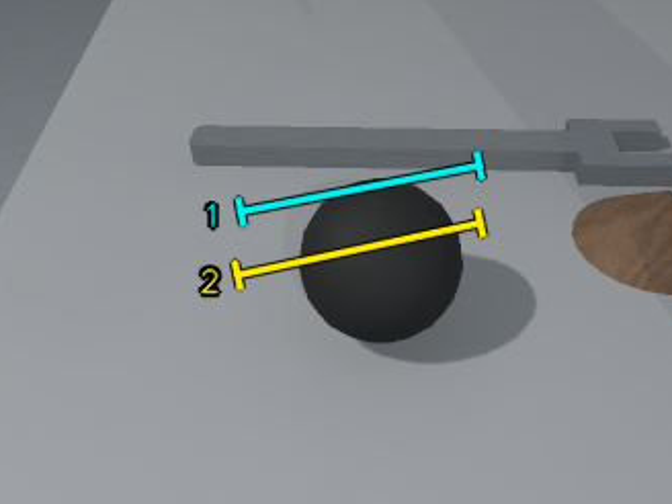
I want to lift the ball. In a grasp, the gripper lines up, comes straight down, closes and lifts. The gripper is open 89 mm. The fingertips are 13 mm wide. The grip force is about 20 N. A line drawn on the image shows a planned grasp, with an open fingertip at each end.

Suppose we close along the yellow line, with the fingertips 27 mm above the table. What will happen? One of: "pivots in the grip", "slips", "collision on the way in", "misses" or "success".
success
